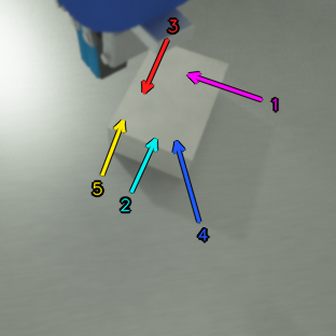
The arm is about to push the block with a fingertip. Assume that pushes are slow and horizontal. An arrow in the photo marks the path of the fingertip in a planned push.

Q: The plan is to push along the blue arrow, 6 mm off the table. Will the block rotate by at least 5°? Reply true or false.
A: false
